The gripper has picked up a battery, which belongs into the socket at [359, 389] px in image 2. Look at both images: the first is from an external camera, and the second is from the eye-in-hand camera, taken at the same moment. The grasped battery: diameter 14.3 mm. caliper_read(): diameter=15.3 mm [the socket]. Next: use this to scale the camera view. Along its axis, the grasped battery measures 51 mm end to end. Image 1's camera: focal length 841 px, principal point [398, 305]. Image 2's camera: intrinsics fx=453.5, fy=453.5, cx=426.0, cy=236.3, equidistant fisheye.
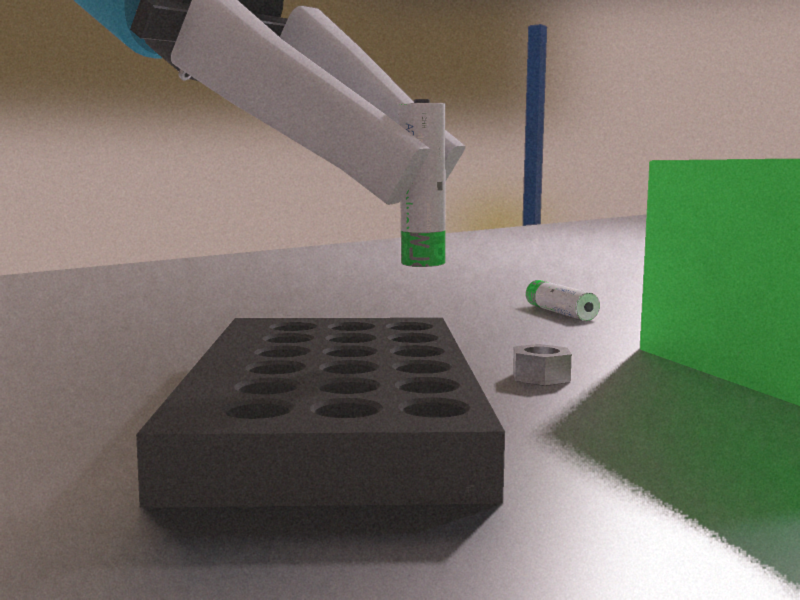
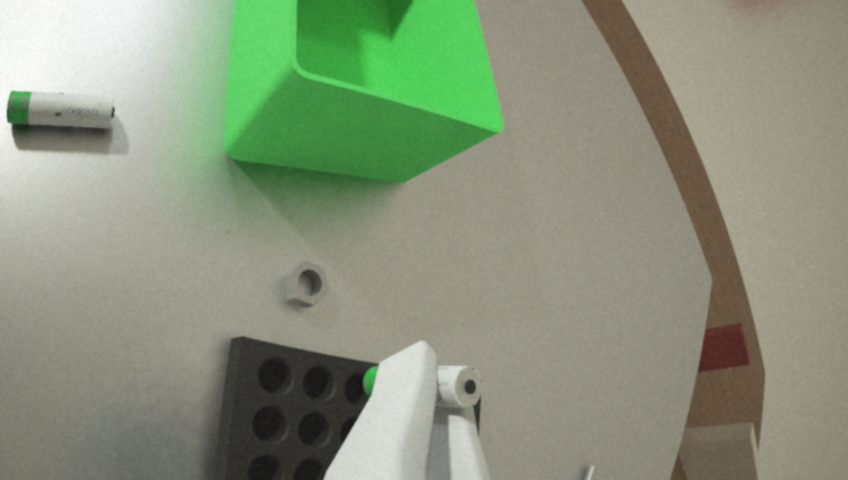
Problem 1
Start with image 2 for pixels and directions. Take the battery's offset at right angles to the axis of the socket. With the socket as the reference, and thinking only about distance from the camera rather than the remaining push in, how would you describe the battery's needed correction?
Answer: Further from the camera
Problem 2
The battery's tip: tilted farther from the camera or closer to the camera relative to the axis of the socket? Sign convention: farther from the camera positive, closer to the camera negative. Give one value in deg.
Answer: -3
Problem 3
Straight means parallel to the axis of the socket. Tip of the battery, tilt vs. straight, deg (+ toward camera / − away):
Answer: 3°
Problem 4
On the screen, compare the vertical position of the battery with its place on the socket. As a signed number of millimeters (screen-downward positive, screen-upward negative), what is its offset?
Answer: -3.1 mm
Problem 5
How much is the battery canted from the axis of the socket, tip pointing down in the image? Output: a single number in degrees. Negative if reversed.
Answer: -2
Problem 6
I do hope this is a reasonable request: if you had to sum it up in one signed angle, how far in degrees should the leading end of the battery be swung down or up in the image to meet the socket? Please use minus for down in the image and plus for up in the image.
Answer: -2°
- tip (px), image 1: [423, 263]
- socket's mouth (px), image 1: [417, 350]
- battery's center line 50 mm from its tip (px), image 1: [421, 103]
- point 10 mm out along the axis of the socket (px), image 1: [417, 319]
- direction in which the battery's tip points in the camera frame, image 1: [0.02, 0.98, 0.21]
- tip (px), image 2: [376, 383]
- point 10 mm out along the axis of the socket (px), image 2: [371, 390]
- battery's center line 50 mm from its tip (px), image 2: [468, 386]
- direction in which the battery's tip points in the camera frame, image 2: [-0.69, 0.21, 0.70]
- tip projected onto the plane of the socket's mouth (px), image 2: [344, 382]
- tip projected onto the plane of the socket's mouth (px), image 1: [422, 345]
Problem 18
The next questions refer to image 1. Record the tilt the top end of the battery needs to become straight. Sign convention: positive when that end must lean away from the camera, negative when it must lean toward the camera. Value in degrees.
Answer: 3°
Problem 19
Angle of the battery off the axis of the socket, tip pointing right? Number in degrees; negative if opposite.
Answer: 1
